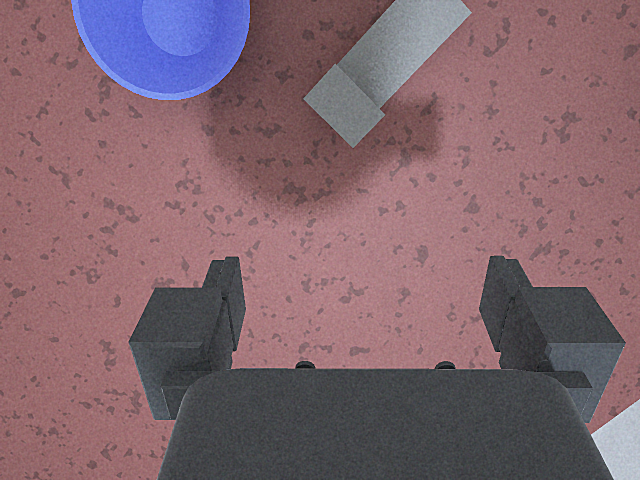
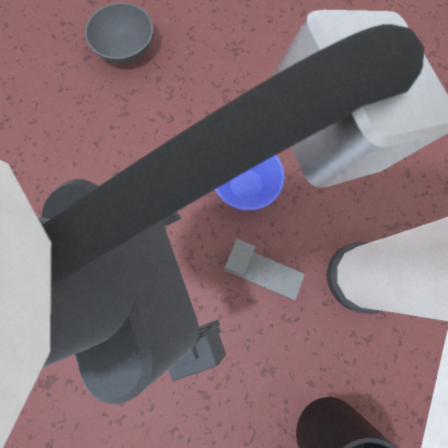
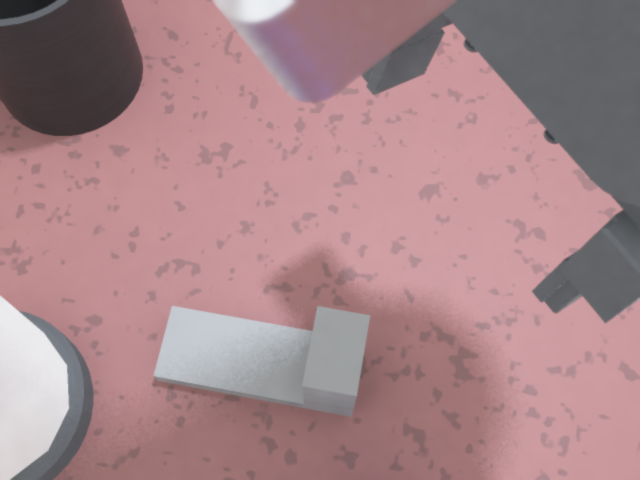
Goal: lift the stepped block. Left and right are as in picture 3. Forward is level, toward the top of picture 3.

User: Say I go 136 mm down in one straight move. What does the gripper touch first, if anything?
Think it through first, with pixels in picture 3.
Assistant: Path of the gripper's tip: [474, 175] to [423, 298]
Height above the table: 156 mm to 21 mm
Nothing is in the way.
Answer: Nothing
